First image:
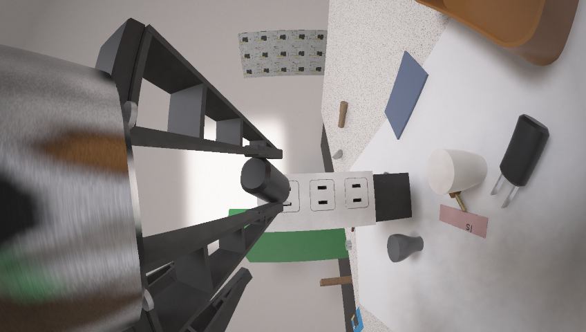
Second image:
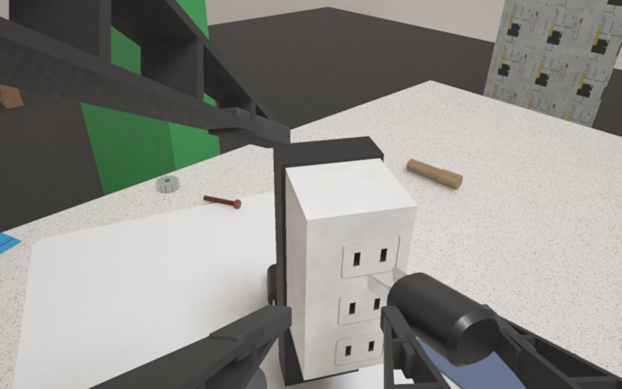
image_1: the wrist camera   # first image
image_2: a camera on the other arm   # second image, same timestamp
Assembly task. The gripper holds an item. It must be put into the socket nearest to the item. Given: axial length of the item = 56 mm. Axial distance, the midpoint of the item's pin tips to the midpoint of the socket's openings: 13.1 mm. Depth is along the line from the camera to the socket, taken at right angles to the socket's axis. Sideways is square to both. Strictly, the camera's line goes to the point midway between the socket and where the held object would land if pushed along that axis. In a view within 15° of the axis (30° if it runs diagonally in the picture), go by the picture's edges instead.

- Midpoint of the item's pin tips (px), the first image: (286, 195)
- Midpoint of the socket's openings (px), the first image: (286, 196)
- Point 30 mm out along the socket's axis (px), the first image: (285, 194)
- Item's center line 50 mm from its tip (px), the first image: (258, 176)
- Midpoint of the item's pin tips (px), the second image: (380, 277)
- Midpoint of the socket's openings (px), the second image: (370, 257)
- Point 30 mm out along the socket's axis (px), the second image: (396, 305)
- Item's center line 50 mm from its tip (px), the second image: (464, 332)
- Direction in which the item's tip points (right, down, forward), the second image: [-0.42, -0.20, 0.88]
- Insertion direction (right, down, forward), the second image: [-0.25, -0.52, 0.82]
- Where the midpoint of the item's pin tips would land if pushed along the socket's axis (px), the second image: (370, 257)
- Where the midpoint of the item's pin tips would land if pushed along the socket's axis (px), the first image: (286, 196)
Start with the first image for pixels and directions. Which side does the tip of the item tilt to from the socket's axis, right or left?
Right
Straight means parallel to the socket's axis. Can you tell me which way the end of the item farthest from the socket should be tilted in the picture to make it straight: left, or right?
Right
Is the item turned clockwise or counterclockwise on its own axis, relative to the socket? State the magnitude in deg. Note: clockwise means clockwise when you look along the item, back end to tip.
0°
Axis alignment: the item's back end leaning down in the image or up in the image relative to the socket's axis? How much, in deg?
Up, 10°
